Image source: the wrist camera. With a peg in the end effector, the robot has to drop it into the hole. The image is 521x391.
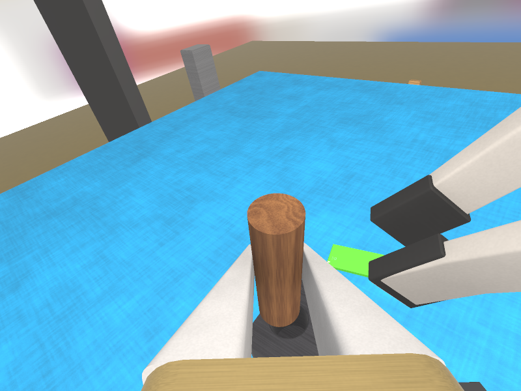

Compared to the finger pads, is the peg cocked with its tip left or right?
right
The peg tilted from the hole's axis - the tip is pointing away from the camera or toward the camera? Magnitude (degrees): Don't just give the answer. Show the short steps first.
Tip at (279, 306)
50 mm back along its center line: (277, 259)
If it were straight, that would be at (268, 256)
The difference has a component of 5.3 px toward the camera
At about 1.45 px/mm, that's 5.3 / 1.45 = 3.7 mm
Its top leans asin(3.7 / 50) = 4° that way, so its tip points away from the camera
Answer: away, 4°
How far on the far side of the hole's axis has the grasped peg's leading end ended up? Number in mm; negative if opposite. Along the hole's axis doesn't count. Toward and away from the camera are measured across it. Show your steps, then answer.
Tip at (279, 306), hole at (288, 318)
Gap along the axis ≈ 20.4 mm
Pushed straight in, it lands at (282, 322)
Its miss has a component of 3.0 px toward the camera
Scale that way ≈ 1.37 px/mm
Offset = 3.0 / 1.37 = 2.2 mm
Answer: -2.2
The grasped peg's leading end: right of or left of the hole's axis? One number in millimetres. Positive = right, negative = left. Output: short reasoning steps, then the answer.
Tip at (279, 306), hole at (288, 318)
Gap along the axis ≈ 20.4 mm
Pushed straight in, it lands at (282, 322)
Its miss has a component of 6.4 px left
Scale that way ≈ 1.45 px/mm
Offset = 6.4 / 1.45 = 4.4 mm
Answer: -4.4
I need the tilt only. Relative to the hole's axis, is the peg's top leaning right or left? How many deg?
right, 5°
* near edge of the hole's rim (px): (292, 337)
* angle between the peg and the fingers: 64°
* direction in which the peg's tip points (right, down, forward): [0.05, 0.75, 0.66]
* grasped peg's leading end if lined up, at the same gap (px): (285, 302)
